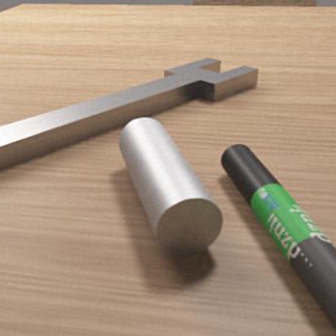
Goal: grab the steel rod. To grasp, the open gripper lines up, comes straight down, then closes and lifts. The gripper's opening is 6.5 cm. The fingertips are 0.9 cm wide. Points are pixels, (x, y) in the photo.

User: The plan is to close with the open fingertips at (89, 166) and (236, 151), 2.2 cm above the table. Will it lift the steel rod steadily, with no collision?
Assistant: No
